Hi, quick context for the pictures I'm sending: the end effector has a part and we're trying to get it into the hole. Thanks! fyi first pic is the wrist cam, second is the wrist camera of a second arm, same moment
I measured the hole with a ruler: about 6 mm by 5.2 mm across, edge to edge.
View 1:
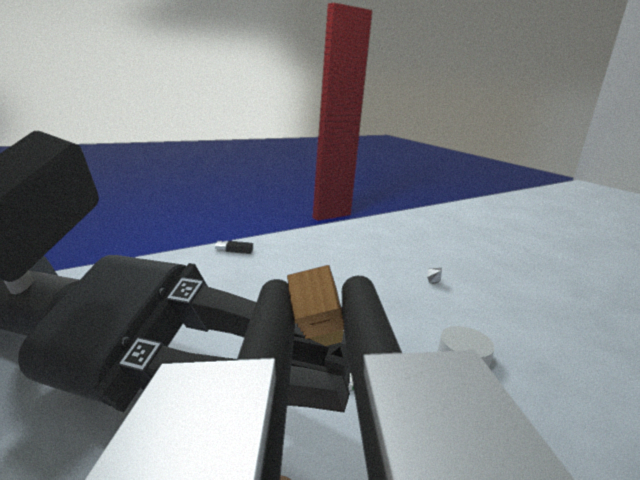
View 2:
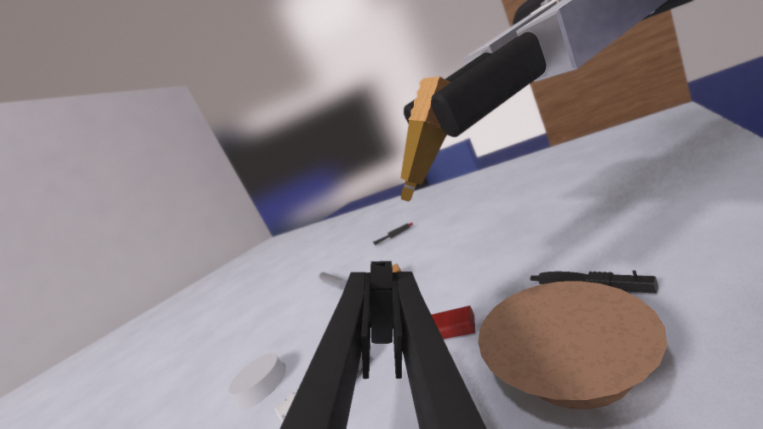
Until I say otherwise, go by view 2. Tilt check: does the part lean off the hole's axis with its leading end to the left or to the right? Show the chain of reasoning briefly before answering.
Leading end at (404, 200)
50 mm back along its center line: (440, 89)
If it were straight, that would be at (405, 84)
The difference has a component of 35.3 px to the right
At about 2.35 px/mm, that's 35.3 / 2.35 = 15.0 mm
Its tail end leans asin(15.0 / 50) = 17° that way, so its leading end points to the left
Final answer: left
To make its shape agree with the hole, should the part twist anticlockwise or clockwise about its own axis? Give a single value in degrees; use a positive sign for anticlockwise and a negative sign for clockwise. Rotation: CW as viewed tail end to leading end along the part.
-29
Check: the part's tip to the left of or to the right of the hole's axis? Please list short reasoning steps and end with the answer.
Leading end at (404, 200), hole at (381, 264)
Gap along the axis ≈ 29.8 mm
Pushed straight in, it lands at (404, 262)
Its miss has a component of 23.1 px to the right
Scale that way ≈ 2.12 px/mm
Offset = 23.1 / 2.12 = 10.9 mm
Final answer: right
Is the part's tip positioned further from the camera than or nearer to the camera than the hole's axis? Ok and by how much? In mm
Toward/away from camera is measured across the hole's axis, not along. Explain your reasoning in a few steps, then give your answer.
View 2: leading end at (404, 200), hole at (381, 264)
View 1: leading end at (334, 339), hole at (338, 352)
Let g be the gap along the axis, d the offset away from view 2's camera, and s the offset to the right in view 2
s ≈ 10.9 mm
In view 2 it looks 28.8 mm out along the axis: 0.94 g + 0.34 d - 0.01 s = 28.8
In view 1 it looks -1.4 mm across the axis (right is positive): 0.94 d - 0.35 s = -1.4
Solving: g = 29.8 mm, d = 2.6 mm
Final answer: further, 2.6 mm
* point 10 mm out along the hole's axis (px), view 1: (337, 341)
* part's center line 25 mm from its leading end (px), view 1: (325, 320)
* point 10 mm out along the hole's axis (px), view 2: (381, 243)
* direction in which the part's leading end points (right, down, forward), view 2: [-0.29, 0.94, 0.19]
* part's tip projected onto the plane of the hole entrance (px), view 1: (335, 375)
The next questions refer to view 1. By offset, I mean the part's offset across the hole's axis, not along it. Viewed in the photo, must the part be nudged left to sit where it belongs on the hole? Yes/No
No
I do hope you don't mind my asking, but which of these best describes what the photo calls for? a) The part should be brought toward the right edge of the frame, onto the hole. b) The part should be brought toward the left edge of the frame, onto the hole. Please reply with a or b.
a
